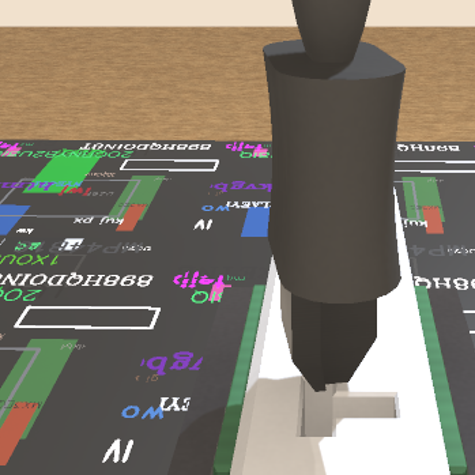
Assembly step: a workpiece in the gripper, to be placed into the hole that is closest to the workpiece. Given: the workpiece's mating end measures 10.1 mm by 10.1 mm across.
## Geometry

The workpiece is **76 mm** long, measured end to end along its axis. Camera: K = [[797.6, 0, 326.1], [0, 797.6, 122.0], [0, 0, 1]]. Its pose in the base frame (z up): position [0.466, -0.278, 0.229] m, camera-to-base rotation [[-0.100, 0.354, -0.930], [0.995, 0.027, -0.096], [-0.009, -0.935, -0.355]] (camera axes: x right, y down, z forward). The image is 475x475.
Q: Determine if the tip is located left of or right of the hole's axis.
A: left

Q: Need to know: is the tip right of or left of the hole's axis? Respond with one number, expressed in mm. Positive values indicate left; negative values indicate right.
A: 2.2

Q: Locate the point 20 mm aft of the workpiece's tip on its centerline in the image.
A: (329, 218)

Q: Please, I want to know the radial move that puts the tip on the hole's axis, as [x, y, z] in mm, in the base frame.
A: [4.2, 2.5, 0.4]

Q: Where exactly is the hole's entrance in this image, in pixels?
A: (349, 404)

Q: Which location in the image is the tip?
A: (330, 380)

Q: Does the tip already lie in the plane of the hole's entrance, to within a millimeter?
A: yes

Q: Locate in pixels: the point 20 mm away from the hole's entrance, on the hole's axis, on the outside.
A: (349, 237)

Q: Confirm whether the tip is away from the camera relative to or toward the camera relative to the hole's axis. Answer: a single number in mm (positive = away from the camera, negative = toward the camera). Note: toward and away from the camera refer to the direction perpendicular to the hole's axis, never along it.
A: 4.4

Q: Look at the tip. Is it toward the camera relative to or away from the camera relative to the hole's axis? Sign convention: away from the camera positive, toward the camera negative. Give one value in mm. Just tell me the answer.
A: 4.4

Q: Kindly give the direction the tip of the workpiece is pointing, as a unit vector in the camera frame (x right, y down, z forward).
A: [0.00, 0.97, 0.25]

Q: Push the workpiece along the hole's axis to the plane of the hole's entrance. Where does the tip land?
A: (330, 381)

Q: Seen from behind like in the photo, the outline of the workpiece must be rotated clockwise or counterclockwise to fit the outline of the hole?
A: clockwise

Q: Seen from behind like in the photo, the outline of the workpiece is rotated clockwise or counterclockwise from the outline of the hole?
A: counterclockwise

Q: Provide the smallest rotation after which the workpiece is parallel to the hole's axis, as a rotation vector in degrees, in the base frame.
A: [0, 1, 0]

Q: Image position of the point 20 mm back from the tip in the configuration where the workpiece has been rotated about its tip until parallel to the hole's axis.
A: (329, 219)

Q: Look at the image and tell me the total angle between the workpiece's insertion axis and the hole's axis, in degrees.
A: 1
